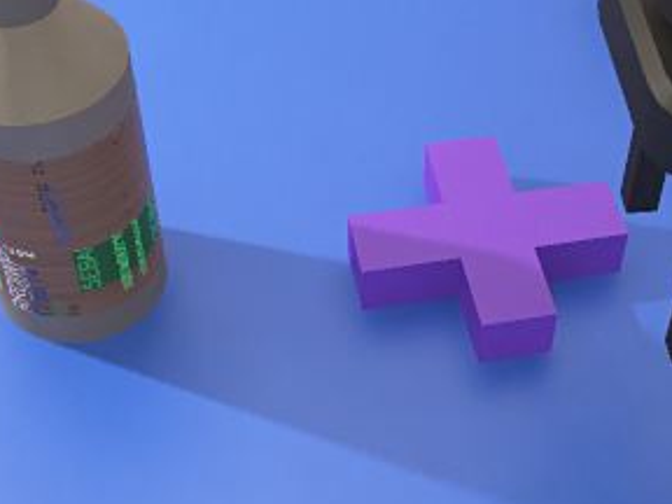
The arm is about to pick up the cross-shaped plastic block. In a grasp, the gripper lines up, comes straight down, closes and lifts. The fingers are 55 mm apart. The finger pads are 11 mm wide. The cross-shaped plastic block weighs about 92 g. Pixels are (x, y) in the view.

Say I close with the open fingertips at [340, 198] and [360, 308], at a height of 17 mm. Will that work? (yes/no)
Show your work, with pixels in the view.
Way in: clear.
The fingers overlap it by 5 mm from their tips.
Width at the pads: 27 mm
Once gripped, the pads press on it head-on.
Weight: about 92 g
Center of mass: [486, 244], 50 mm horizontally from the middle of where it's gripped
The pads can hold that.
Answer: yes
